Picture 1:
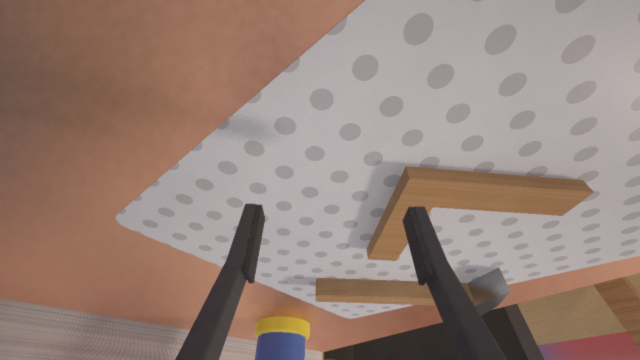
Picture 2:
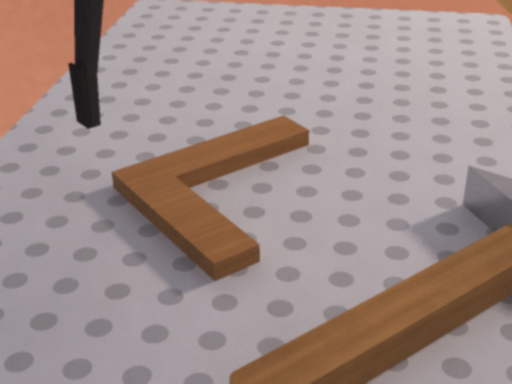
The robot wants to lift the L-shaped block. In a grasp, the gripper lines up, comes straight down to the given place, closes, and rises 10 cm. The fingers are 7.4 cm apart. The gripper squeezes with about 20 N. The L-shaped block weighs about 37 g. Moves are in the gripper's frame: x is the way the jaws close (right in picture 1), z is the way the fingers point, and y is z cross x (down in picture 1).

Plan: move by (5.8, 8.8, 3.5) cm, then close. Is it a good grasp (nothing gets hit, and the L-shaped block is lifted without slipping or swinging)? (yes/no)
yes
